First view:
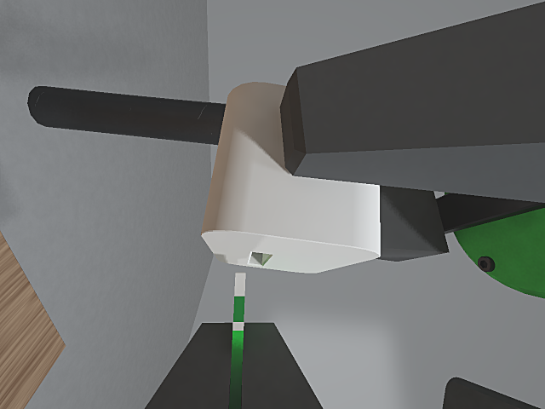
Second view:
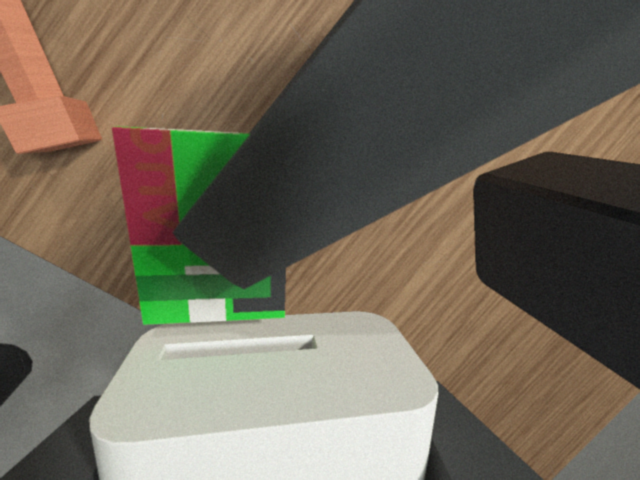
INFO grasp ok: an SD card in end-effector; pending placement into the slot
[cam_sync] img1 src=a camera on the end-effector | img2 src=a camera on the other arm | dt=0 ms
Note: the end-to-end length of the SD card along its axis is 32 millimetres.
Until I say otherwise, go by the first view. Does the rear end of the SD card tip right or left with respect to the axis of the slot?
right

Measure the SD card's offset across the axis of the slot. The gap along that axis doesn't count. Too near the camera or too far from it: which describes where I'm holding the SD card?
Too far from it.

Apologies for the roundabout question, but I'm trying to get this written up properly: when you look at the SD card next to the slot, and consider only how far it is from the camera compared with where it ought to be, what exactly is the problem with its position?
It's too far from the camera

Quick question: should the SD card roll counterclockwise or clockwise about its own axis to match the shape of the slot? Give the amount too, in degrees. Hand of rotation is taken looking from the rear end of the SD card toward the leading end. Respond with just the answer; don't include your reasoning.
0 deg
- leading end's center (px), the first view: (240, 275)
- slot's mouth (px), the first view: (257, 260)
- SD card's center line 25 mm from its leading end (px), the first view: (235, 393)
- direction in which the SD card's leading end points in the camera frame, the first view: [0.01, -0.95, 0.31]
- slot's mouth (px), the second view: (241, 346)
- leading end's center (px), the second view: (217, 318)
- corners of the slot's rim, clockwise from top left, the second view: (166, 345), (312, 336), (315, 347), (160, 358)
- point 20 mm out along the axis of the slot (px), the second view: (237, 236)
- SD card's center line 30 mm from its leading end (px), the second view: (206, 145)
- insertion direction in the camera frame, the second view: [-0.04, 0.96, 0.27]
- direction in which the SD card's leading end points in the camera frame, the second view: [-0.06, 0.93, 0.36]
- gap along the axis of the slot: 4 mm
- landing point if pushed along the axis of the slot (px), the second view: (218, 336)
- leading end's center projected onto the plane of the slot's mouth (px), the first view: (242, 260)

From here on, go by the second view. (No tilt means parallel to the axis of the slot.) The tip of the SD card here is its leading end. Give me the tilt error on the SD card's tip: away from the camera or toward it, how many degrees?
Away from the camera, 6°
